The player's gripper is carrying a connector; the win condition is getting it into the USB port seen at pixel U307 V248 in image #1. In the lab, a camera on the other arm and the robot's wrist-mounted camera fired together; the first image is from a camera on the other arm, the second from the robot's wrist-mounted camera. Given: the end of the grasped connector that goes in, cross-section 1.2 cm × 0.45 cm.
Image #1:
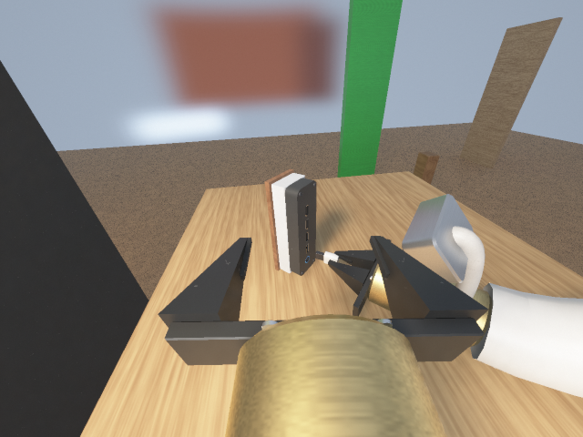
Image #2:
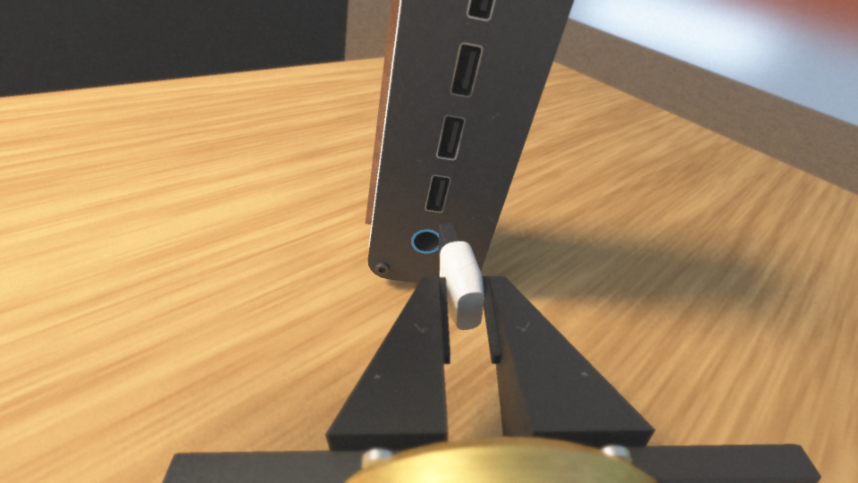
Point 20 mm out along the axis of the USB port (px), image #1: [320, 254]
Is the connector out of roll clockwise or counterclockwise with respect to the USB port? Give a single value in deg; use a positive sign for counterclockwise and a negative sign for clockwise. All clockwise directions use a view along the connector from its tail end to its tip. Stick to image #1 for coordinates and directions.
+11
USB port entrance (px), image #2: [437, 194]
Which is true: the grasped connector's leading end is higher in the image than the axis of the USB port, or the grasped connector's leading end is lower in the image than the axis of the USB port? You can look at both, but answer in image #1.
Lower
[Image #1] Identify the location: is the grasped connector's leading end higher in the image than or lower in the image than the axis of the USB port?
Lower
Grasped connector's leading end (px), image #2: [445, 238]
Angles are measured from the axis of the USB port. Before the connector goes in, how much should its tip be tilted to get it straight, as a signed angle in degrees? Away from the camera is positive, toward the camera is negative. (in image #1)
+7°
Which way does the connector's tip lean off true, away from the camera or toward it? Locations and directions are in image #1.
Toward
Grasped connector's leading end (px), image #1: [316, 254]
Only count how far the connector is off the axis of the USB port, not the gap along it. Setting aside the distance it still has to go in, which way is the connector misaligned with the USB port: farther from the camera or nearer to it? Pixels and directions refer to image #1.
Farther
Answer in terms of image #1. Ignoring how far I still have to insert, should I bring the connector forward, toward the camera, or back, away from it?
I should bring it forward.
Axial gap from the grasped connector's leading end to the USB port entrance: 11.4 mm
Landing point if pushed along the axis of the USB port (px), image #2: [444, 216]
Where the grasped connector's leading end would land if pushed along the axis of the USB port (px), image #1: [308, 251]
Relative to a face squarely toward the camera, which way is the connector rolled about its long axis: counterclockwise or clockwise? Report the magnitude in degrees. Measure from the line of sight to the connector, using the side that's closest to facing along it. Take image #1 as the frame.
Can't tell exactly from this view: probably between 49 degrees clockwise and 2 degrees counterclockwise. I'd look again from closer, or from another side.
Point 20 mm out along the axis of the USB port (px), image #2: [439, 233]
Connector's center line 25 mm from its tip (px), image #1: [334, 259]
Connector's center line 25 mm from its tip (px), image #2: [465, 298]
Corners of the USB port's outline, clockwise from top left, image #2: [433, 175], [450, 178], [441, 212], [425, 209]
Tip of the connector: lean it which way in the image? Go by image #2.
Right
